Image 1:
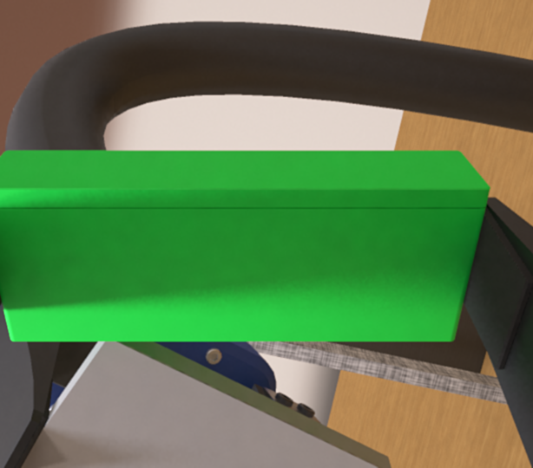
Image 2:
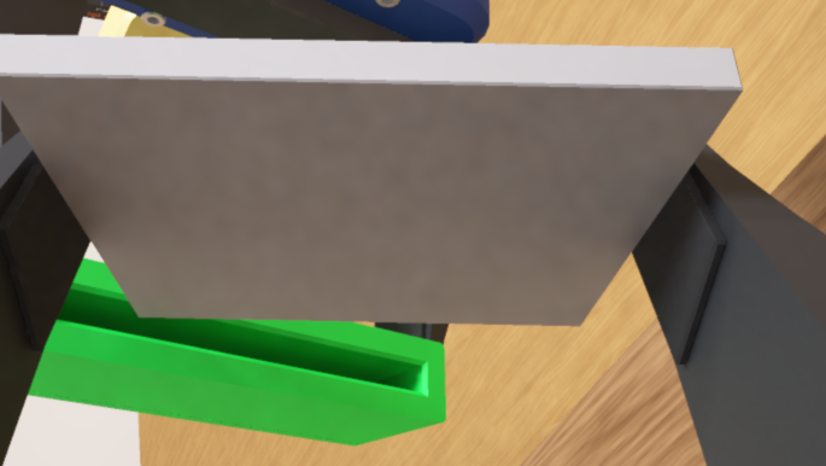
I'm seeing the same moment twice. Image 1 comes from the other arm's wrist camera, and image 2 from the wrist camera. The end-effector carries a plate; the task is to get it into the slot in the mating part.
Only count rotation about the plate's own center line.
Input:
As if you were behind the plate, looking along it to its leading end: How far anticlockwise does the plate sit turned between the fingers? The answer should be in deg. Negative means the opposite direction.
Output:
0
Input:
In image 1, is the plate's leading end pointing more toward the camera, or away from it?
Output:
toward
